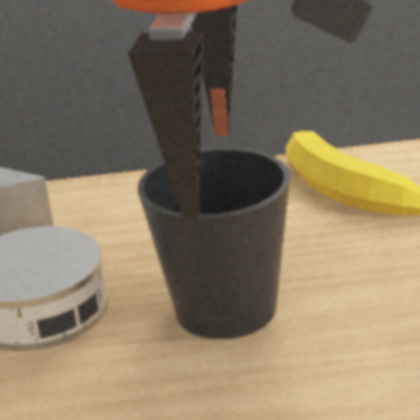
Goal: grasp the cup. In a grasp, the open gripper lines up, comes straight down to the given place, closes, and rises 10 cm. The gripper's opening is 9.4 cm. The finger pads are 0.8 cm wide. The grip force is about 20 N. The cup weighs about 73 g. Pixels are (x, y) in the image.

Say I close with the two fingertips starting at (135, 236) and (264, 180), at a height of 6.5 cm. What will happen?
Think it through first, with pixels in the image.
Way in: clear.
The fingers overlap it by 2.3 cm from their tips.
Width at the pads: 8.2 cm
Once gripped, the pads press on it about 5° from head-on.
Weight: about 73 g
Center of mass: (220, 252), 1.5 cm horizontally from the middle of where it's gripped
The pads can hold that.
Answer: It's held firmly, and lifts cleanly.
